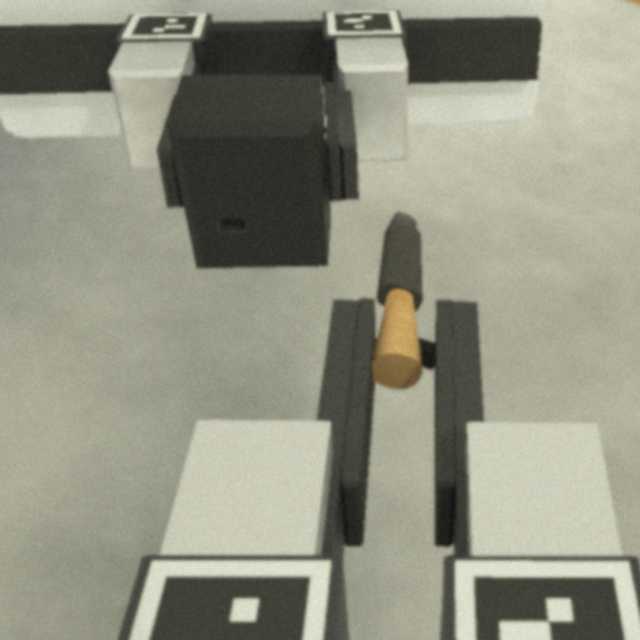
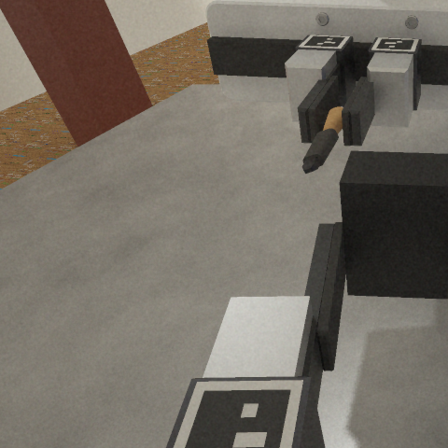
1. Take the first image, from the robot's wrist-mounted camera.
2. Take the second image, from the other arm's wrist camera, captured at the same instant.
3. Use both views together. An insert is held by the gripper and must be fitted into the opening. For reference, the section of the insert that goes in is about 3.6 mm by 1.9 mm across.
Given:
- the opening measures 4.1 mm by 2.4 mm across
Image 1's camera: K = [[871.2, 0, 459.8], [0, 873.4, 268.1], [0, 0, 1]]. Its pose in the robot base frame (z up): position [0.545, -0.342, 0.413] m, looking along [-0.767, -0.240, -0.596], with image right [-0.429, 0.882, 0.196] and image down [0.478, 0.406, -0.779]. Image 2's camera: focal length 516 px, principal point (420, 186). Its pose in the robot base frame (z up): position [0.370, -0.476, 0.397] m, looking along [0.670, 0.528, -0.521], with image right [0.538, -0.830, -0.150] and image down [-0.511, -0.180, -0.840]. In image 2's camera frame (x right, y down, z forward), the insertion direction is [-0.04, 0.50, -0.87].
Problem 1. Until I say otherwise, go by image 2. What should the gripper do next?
Tilt the insert's back end 2° left and 3° to the far side, pivoting on its tip. Turn it 23° counterclockwise, as seen from its back end. Shift the insert 29 mm right. Then slide it straight in.

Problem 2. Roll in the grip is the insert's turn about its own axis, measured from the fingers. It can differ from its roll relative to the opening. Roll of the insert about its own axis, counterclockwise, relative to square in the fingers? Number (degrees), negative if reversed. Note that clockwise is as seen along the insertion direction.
-23
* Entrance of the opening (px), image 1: (231, 225)
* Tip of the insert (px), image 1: (403, 215)
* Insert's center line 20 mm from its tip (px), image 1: (399, 301)
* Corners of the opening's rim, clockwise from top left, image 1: (217, 219), (243, 219), (245, 231), (219, 231)
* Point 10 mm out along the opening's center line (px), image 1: (223, 265)
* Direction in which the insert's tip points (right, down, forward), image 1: [-0.02, -0.62, 0.78]
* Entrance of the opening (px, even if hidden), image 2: (418, 218)
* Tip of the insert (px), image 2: (308, 171)
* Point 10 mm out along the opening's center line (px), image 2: (419, 197)
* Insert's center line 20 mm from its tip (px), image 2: (328, 135)
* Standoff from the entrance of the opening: 8 mm
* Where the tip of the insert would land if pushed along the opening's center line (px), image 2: (299, 187)
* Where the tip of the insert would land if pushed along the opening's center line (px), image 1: (402, 185)

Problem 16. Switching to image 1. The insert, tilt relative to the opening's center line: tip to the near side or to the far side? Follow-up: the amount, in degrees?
1° to the far side
